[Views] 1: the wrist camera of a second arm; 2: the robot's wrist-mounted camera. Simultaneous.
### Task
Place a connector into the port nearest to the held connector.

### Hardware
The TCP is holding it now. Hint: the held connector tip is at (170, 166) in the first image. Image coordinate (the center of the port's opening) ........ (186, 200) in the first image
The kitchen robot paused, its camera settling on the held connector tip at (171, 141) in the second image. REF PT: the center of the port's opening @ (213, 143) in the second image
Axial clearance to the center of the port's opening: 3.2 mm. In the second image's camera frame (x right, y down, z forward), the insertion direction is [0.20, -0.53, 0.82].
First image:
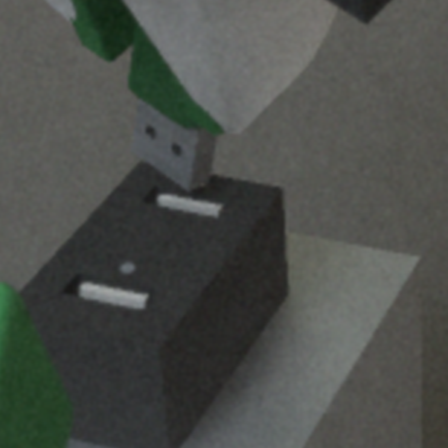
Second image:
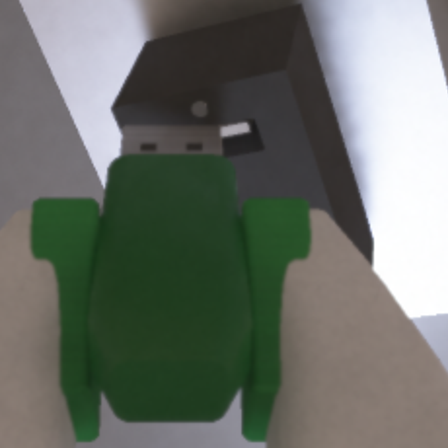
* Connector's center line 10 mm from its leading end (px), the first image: (178, 111)
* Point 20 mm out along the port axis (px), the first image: (175, 80)
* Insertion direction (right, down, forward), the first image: [-0.03, 0.84, 0.55]
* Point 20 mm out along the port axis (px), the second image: (182, 239)
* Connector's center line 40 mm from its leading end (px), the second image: (170, 353)
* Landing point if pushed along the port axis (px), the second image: (176, 128)
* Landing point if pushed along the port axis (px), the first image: (172, 185)

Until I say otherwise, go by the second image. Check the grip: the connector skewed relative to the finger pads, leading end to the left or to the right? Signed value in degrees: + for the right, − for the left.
0

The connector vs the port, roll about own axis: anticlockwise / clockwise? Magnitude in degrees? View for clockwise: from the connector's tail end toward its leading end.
Clockwise, 19 deg

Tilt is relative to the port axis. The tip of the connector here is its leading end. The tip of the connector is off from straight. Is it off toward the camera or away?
away

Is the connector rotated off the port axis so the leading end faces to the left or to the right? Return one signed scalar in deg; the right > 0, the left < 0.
-10

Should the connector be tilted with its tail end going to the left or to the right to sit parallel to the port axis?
Left

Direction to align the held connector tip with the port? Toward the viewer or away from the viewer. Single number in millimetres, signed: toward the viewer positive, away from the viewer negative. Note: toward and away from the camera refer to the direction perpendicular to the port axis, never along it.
0

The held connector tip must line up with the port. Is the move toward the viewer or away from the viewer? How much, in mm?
0 mm

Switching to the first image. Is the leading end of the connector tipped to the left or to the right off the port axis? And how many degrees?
Left, 11 deg
